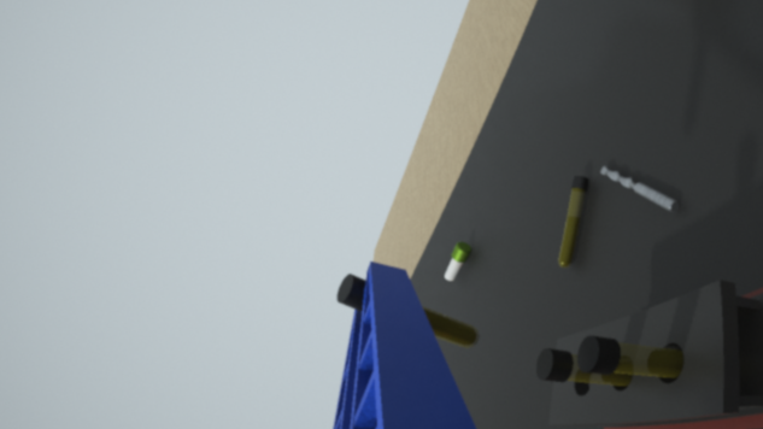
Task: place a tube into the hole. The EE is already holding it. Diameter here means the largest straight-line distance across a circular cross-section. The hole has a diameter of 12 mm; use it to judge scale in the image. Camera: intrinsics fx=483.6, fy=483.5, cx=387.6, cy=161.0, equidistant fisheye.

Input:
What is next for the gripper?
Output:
Swing the tube's tail end 6.9 degrees toward the bottom of the picture and 17.4 degrees further from the camera, pivoting on its tip. Move the tube 9.1 mm toward the bottom of the picture and 12.1 mm nearer to the camera. Then guide it straight in.
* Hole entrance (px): (583, 380)
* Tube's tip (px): (475, 339)
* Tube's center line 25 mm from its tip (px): (420, 318)
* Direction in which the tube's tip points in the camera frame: [0.83, 0.45, 0.33]
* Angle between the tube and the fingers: 81.0 degrees
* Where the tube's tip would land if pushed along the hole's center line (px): (570, 354)
